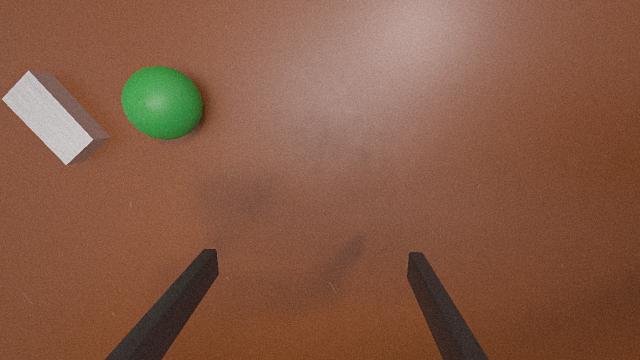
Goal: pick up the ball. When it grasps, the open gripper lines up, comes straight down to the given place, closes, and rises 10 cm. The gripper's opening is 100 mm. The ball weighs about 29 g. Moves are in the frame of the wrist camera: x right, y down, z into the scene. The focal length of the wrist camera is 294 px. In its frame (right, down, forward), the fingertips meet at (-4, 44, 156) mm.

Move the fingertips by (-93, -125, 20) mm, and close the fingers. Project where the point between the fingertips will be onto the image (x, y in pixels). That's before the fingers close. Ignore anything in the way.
(157, 44)

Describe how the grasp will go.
The fingers miss it, and close on air.
